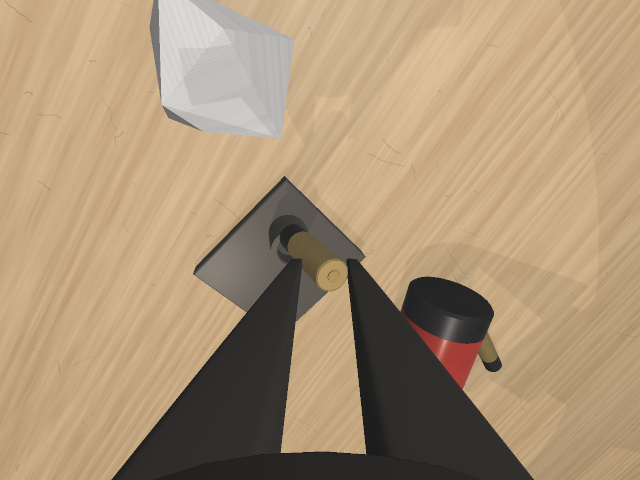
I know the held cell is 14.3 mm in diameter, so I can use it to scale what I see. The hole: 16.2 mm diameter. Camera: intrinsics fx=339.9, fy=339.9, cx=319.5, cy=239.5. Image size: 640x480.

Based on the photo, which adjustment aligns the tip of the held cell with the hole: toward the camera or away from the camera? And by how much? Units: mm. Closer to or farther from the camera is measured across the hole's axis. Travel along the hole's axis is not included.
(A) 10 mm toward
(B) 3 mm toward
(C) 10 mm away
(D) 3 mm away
C
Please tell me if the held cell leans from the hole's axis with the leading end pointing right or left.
left
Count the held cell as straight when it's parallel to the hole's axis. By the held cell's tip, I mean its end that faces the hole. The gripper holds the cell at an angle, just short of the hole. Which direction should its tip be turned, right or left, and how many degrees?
Right, 13 degrees
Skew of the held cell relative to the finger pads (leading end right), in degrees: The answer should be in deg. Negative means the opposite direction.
-24
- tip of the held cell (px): [292, 236]
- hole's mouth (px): [292, 251]
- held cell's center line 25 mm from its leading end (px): [309, 253]
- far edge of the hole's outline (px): [296, 263]
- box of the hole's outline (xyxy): [278, 237, 307, 264]
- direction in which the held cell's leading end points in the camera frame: [-0.39, -0.32, 0.86]
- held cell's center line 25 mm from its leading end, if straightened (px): [298, 256]
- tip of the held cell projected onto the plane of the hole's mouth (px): [291, 233]
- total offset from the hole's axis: 10 mm
